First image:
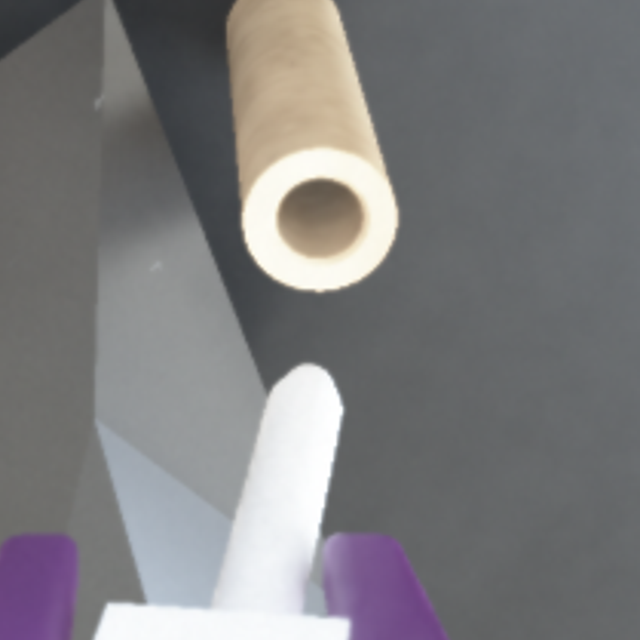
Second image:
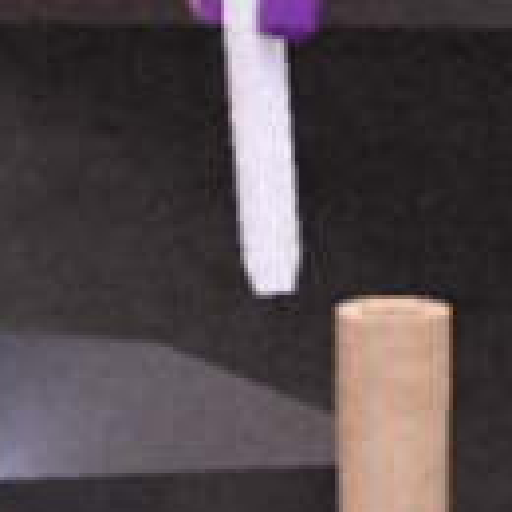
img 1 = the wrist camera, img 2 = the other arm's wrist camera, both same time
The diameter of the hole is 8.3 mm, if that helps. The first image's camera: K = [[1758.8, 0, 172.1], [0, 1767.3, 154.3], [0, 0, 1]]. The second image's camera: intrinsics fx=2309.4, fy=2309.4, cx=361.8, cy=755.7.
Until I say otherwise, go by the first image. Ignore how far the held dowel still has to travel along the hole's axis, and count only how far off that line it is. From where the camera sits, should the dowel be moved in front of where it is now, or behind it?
in front

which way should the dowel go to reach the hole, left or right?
right

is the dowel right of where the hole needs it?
no

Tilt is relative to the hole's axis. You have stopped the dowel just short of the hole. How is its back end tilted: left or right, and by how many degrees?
Left, 11°

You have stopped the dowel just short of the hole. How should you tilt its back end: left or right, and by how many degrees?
Right, 11°

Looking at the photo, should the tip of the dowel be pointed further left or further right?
It should be pointed further left.
